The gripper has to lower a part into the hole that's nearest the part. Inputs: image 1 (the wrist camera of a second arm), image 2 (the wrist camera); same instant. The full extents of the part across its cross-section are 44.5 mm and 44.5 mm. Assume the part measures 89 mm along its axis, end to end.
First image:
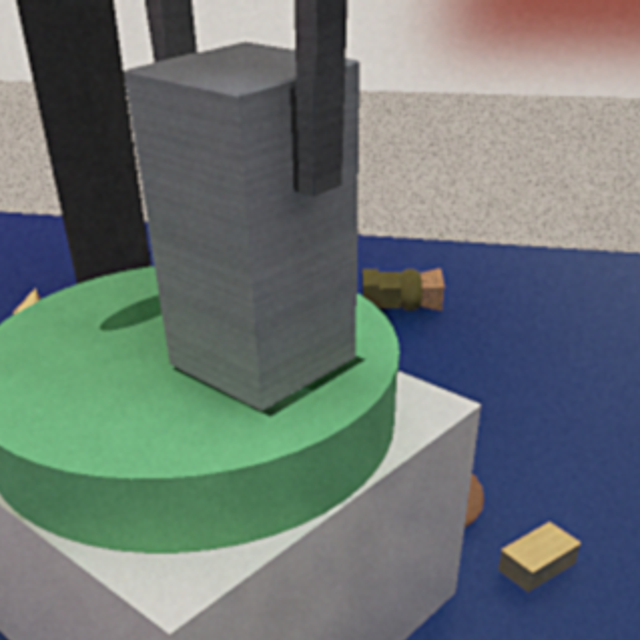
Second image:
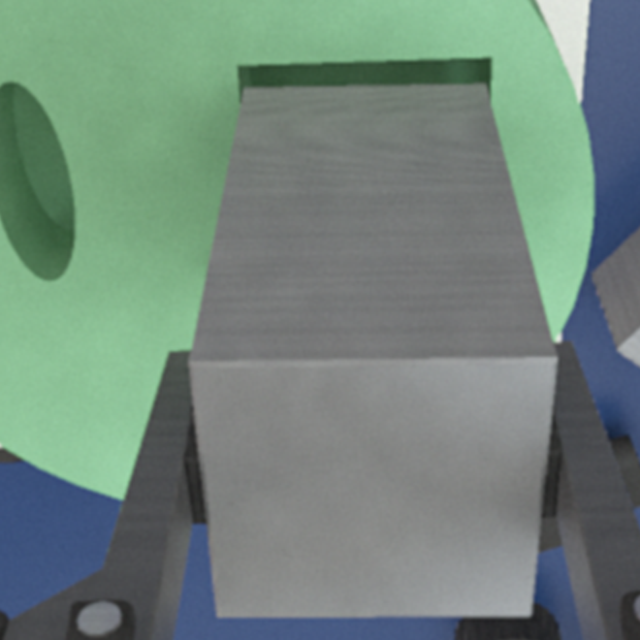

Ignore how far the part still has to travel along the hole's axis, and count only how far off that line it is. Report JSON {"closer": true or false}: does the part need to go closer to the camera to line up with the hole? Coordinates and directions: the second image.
{"closer": true}
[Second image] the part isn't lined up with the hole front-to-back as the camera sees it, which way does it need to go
forward, toward the camera
